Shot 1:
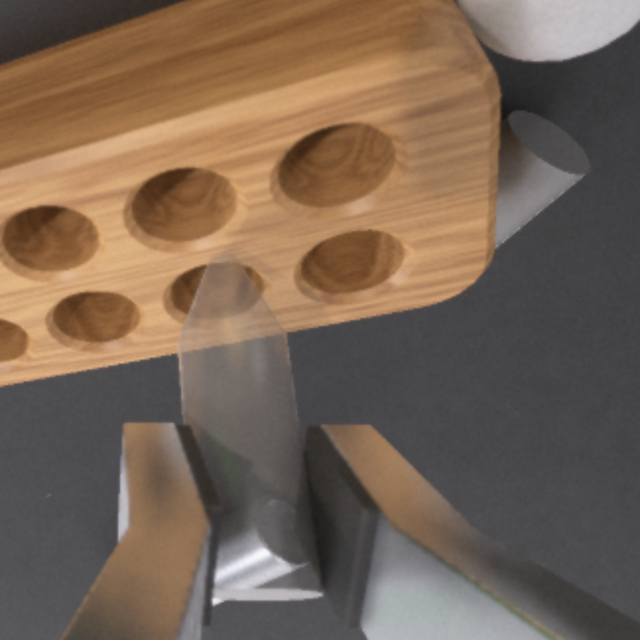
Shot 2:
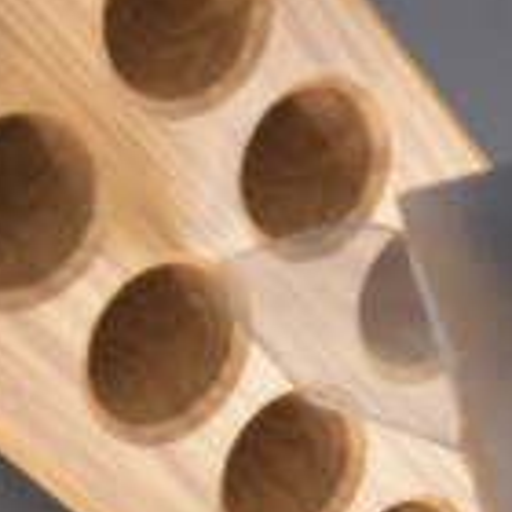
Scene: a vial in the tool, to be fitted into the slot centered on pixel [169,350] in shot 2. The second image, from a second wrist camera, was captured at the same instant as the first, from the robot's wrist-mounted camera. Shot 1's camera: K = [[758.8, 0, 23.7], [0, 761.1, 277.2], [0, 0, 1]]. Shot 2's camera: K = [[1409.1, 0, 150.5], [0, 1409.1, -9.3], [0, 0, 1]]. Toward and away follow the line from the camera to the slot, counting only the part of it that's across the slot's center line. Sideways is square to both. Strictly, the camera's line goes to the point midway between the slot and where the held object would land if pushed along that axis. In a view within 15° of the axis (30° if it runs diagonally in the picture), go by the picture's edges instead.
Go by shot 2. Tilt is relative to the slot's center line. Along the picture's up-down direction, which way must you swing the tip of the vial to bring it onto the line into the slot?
Upward

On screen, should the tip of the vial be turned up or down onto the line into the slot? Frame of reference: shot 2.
up

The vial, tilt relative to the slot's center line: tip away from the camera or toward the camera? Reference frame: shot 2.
toward

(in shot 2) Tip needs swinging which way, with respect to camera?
Away from the camera.
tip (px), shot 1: [222, 258]
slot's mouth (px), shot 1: [184, 212]
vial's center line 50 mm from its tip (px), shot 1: [256, 583]
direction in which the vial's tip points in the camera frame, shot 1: [0.03, -0.89, 0.46]
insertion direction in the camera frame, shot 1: [0.06, -0.77, 0.64]
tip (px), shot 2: [224, 277]
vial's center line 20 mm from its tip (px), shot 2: [388, 324]
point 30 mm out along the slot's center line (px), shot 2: [362, 490]
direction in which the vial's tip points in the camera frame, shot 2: [-0.66, -0.05, 0.75]
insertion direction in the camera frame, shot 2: [-0.51, -0.16, 0.85]
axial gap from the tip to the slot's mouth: 4.2 mm
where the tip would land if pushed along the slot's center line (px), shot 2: [200, 263]
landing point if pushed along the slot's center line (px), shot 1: [219, 239]

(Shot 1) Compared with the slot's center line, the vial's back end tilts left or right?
left
